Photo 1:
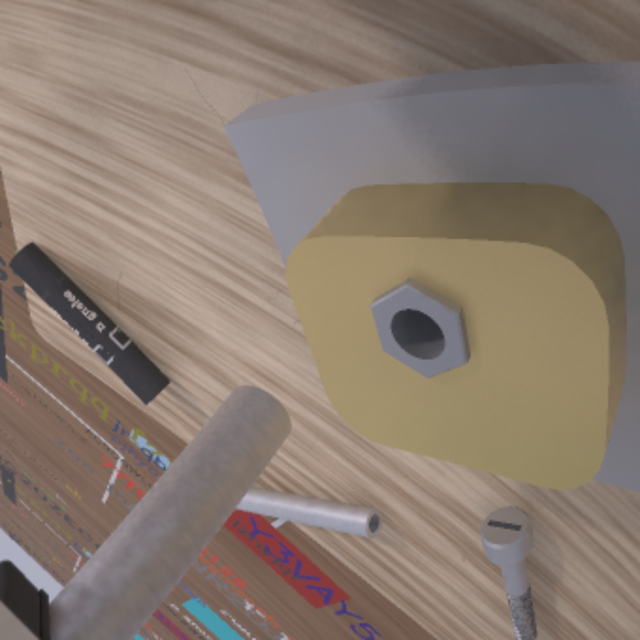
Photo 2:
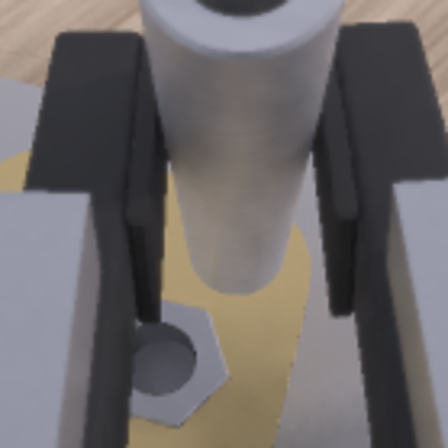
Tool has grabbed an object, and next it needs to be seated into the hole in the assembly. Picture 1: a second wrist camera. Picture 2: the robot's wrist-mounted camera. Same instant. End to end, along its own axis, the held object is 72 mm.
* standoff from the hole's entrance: 33 mm
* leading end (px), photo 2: x=237, y=249

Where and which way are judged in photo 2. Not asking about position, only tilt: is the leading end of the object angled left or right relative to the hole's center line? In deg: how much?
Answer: left, 0.9 degrees

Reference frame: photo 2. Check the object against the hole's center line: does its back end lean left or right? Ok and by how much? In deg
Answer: right, 0.9 degrees

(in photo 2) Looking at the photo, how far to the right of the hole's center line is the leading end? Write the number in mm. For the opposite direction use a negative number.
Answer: 11

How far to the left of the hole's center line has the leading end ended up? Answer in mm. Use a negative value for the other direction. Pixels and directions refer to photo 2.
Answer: -11

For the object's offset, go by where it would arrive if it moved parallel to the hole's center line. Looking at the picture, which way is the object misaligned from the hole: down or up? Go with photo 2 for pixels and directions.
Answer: Up
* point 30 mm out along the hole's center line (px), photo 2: x=134, y=309
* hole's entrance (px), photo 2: x=156, y=358
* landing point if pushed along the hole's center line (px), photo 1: x=362, y=285
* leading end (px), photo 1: x=260, y=413
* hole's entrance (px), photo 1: x=417, y=334
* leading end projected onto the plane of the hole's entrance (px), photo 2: x=240, y=315

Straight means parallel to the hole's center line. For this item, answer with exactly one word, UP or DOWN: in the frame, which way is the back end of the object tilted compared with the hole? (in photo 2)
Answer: DOWN

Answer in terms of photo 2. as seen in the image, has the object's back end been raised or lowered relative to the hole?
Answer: it's been lowered.
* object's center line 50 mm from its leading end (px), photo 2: x=239, y=105
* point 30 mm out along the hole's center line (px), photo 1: x=335, y=457

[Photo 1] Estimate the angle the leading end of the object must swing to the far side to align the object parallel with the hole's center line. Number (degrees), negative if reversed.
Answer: -4.9

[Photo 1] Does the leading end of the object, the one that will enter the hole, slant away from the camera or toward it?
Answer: away
